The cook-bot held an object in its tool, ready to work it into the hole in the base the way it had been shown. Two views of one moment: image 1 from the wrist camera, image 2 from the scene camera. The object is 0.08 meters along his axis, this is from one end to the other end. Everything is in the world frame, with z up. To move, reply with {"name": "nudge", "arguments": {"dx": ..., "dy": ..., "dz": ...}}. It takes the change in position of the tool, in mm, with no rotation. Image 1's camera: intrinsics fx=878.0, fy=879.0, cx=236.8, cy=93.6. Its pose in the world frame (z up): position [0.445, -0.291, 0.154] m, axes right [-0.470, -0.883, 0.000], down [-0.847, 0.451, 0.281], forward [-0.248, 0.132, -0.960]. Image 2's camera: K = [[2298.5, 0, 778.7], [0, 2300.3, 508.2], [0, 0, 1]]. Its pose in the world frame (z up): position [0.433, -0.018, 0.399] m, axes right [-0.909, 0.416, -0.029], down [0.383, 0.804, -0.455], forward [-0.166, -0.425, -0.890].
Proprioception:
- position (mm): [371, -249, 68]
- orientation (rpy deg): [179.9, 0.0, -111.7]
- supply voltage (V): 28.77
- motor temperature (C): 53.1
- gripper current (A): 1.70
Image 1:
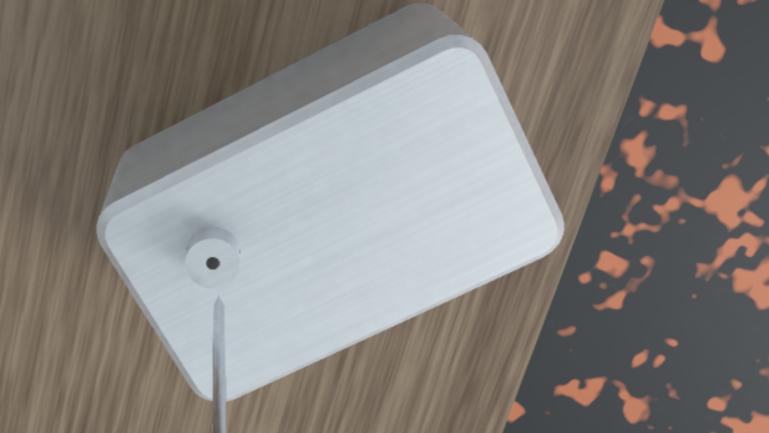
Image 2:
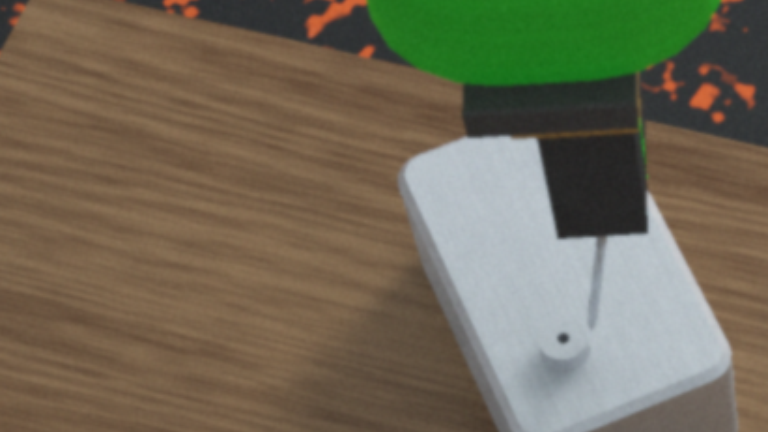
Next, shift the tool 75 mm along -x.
{"name": "nudge", "arguments": {"dx": -75, "dy": 0, "dz": 0}}

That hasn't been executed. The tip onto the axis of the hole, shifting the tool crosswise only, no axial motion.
{"name": "nudge", "arguments": {"dx": 5, "dy": -2, "dz": 0}}
